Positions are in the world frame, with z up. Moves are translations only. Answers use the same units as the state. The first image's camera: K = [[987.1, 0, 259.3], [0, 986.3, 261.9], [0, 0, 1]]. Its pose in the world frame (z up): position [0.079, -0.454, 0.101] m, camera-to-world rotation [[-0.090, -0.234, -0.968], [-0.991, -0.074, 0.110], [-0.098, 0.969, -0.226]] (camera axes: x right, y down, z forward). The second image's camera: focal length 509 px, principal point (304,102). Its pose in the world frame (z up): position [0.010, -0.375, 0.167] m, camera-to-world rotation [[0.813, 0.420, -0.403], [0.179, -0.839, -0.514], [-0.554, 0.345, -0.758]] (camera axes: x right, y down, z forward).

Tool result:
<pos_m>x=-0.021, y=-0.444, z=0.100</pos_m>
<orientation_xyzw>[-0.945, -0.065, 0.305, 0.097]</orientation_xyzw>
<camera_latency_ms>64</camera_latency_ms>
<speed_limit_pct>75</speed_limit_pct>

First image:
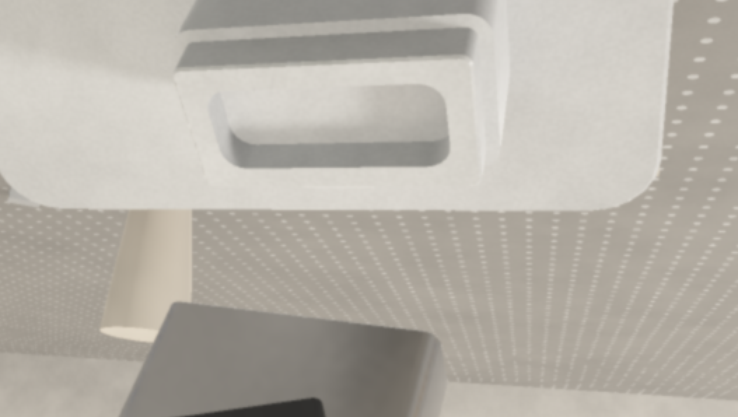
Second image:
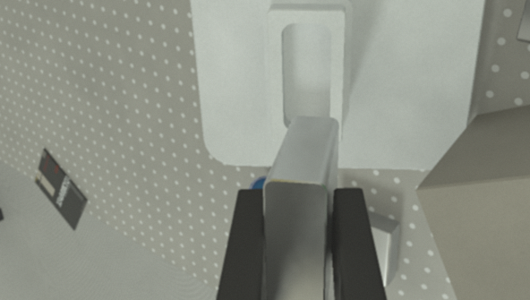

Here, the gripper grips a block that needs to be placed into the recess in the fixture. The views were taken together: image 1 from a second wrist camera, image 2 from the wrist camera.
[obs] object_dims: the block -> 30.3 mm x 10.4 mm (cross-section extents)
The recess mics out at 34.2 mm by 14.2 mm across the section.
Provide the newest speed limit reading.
75%
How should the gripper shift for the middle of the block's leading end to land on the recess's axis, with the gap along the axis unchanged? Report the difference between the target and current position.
x=-0.005, y=0.006, z=0.002
